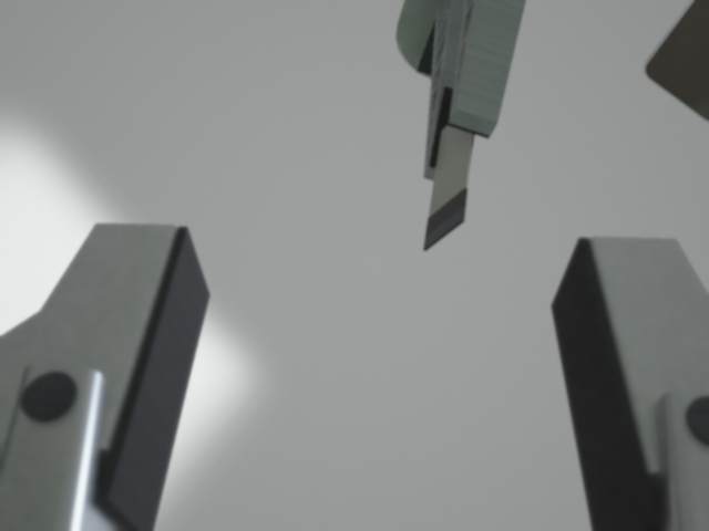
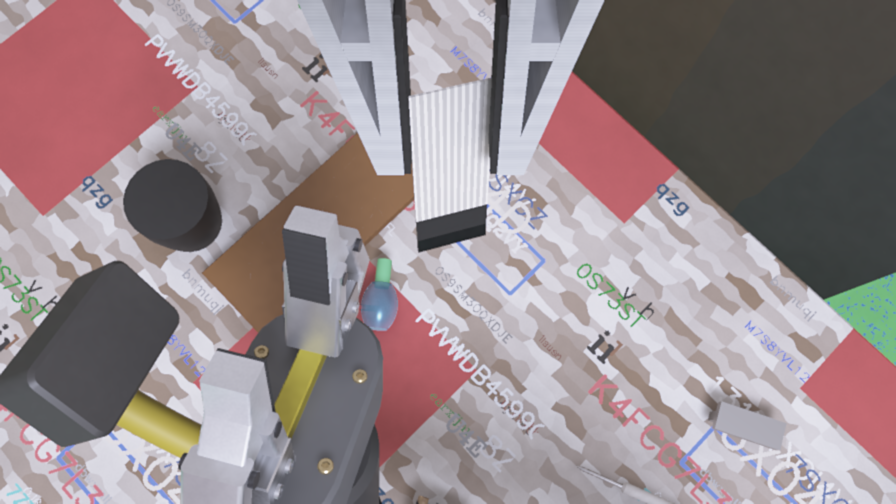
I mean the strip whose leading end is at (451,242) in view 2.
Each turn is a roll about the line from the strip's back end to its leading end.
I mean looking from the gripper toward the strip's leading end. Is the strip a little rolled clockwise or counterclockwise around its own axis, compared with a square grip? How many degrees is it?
counterclockwise, 18°
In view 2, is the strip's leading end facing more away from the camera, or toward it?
away
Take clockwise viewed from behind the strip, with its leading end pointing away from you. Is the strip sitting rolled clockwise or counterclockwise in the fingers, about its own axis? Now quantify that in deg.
counterclockwise, 18°
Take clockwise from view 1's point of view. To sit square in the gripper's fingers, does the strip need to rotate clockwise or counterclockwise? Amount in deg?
counterclockwise, 18°
